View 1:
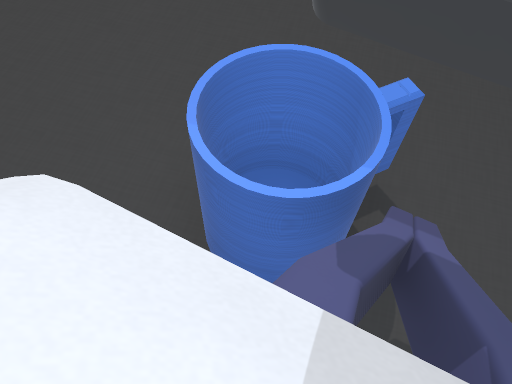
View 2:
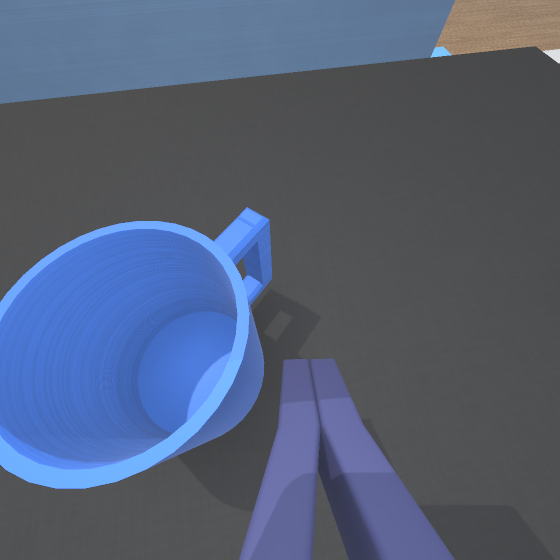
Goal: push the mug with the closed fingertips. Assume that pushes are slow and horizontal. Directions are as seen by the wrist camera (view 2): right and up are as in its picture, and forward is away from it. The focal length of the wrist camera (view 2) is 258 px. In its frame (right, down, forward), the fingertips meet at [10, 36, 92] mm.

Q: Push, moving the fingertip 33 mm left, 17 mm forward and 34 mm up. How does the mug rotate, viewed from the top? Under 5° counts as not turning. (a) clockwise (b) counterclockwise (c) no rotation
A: b
